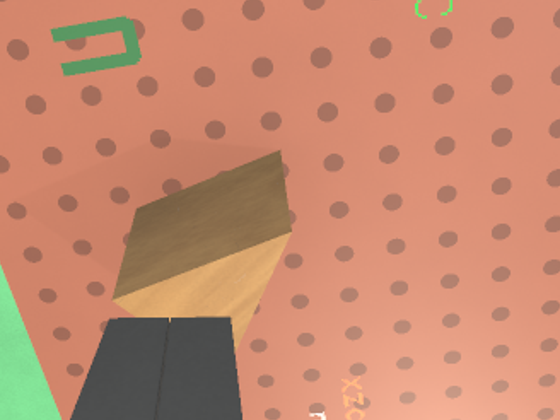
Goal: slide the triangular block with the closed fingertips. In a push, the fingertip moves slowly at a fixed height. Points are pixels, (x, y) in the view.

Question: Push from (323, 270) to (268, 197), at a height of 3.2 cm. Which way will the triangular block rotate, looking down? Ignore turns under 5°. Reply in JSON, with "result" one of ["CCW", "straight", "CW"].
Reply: {"result": "CCW"}
